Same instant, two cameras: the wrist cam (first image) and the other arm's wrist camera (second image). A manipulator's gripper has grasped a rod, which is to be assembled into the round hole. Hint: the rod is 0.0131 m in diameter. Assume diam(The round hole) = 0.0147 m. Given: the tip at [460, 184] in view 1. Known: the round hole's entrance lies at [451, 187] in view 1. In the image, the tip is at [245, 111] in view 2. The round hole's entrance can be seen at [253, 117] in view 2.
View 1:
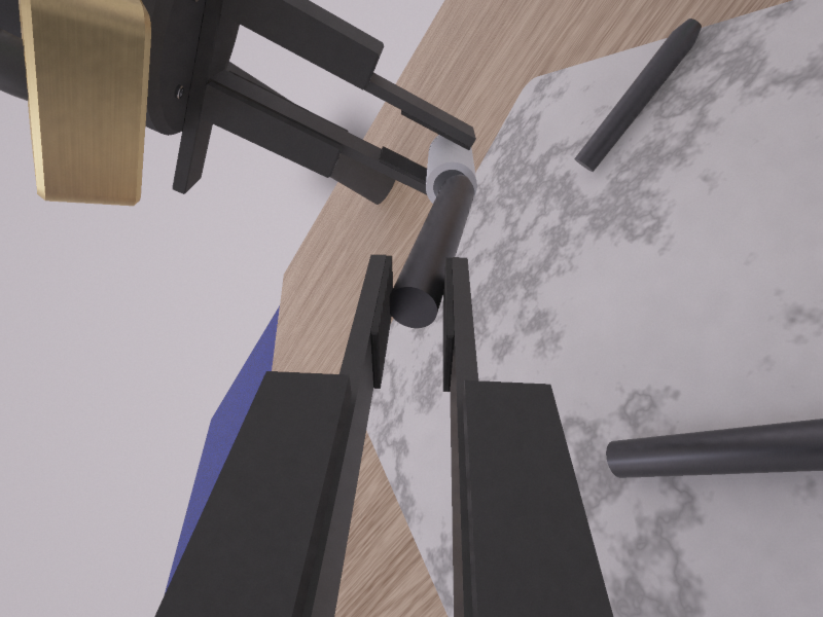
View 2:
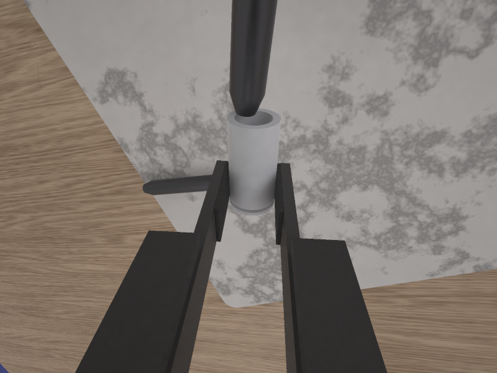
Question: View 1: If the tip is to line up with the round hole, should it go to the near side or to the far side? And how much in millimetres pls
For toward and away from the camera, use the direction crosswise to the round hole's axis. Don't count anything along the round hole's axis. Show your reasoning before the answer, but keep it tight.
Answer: View 1: tip at [460, 184], round hole at [451, 187]
View 2: tip at [245, 111], round hole at [253, 117]
Let g be the gap along the axis, d the offset away from view 1's camera, and s the offset to the right in view 1
s ≈ 3.7 mm
In view 1 it looks -0.9 mm out along the axis: 0.38 g + 0.92 d - 0.02 s = -0.9
In view 2 it looks 2.3 mm out along the axis: 0.93 g + 0.19 d + 0.32 s = 2.3
Solving: g = 1.5 mm, d = -1.5 mm
Answer: 1.5 mm to the far side

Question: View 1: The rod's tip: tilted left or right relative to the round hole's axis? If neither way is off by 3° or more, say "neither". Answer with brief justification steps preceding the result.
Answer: Tip at [460, 184]
50 mm back along its center line: [436, 245]
If it were straight, that would be at [465, 247]
The difference has a component of 28.7 px left
At about 3.25 px/mm, that's 28.7 / 3.25 = 8.8 mm
Its rear end leans asin(8.8 / 50) = 10° that way, so its tip points right
Answer: Right

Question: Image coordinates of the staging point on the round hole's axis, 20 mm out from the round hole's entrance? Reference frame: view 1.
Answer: [452, 208]

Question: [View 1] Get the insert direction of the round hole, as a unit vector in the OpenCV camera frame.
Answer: [0.06, -0.61, 0.79]

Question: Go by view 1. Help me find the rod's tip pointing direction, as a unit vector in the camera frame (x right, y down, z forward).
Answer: [0.23, -0.59, 0.77]

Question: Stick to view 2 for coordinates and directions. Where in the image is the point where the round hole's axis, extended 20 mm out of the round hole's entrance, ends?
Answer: [255, 60]

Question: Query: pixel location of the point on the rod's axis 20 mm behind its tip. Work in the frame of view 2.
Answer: [250, 57]

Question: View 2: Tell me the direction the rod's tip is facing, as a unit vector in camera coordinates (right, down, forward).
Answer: [-0.08, 0.70, 0.71]

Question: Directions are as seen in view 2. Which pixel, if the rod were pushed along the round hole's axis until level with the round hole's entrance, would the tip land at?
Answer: [245, 115]

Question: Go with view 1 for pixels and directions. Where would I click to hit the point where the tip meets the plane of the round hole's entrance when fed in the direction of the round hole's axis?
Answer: [460, 183]

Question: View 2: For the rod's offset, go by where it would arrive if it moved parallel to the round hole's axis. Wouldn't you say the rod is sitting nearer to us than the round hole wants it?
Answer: No

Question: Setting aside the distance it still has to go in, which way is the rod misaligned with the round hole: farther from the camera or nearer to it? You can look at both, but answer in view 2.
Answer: Farther
